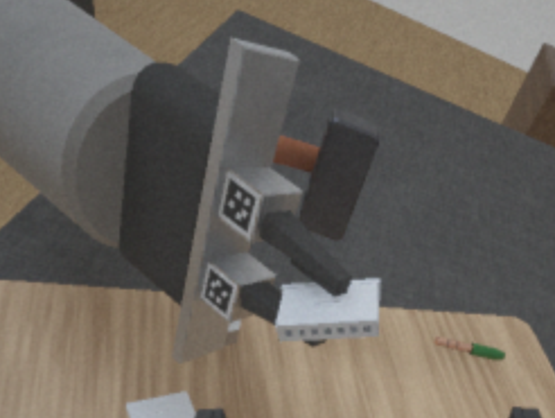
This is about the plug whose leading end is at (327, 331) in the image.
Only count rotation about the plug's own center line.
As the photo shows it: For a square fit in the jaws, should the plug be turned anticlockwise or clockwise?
Clockwise
